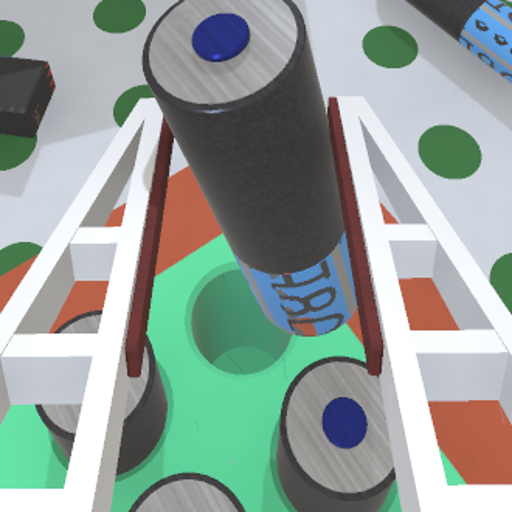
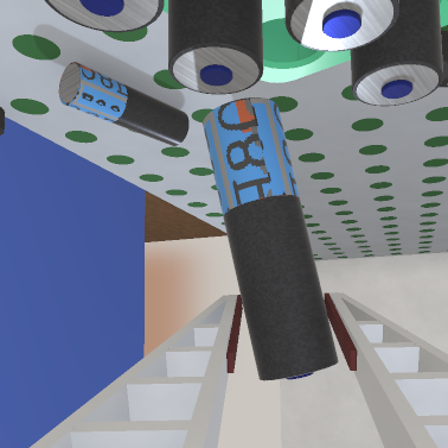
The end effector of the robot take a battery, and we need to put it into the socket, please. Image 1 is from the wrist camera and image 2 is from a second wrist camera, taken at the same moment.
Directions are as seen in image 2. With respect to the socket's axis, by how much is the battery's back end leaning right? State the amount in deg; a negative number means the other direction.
12
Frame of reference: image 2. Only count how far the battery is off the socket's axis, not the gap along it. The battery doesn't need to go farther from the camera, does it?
Yes, it does.
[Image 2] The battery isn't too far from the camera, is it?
No, it isn't.
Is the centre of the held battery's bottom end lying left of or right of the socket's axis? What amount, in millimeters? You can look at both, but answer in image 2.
left, 12.9 mm
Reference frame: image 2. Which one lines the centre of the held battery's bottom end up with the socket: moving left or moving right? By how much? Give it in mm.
right, 12.9 mm
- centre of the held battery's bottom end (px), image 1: (309, 278)
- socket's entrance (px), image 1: (242, 316)
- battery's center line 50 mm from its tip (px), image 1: (254, 130)
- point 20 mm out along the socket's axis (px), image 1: (240, 275)
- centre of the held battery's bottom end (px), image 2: (240, 116)
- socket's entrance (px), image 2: (285, 45)
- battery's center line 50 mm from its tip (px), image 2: (281, 296)
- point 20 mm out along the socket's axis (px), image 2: (287, 115)
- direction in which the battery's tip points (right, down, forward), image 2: [-0.22, -0.97, 0.09]
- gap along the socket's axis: 20.5 mm
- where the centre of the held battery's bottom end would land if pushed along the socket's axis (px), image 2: (239, 44)
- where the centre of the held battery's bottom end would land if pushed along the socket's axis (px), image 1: (304, 320)
